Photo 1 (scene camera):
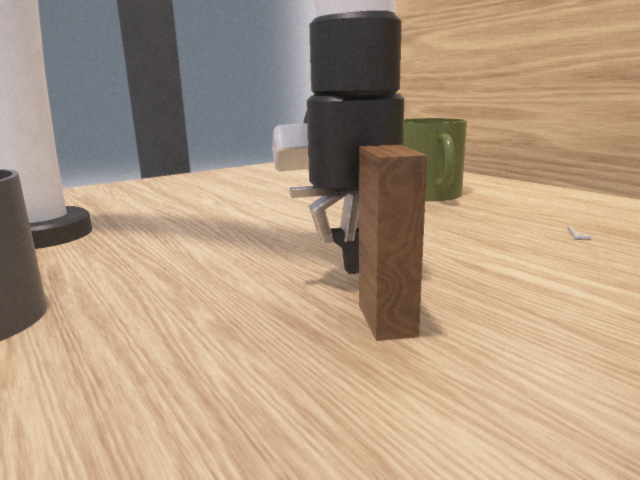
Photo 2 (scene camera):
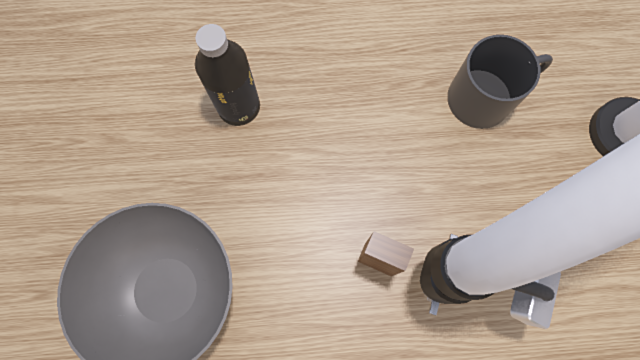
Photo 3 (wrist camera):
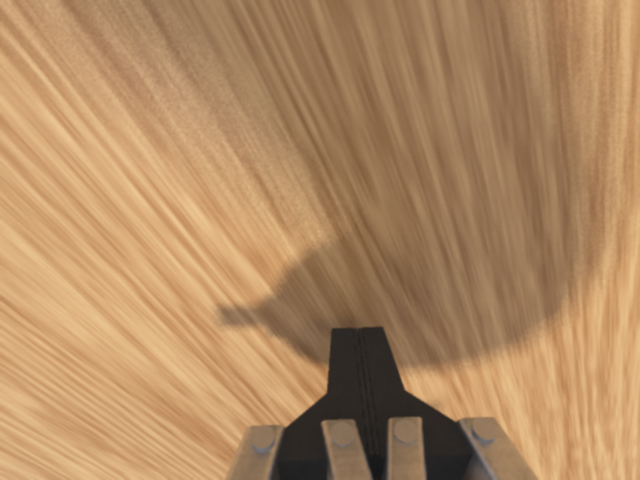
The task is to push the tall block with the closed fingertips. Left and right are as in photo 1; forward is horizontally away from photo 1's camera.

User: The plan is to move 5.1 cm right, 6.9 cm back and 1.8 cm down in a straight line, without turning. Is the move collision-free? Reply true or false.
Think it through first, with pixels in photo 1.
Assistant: Path of the gripper's tip: (355, 270) to (448, 339)
Height above the table: 0.7 cm to -1.1 cm
After 2.2 cm, the body of the gripper hits the tall block at (375, 200).
Answer: false
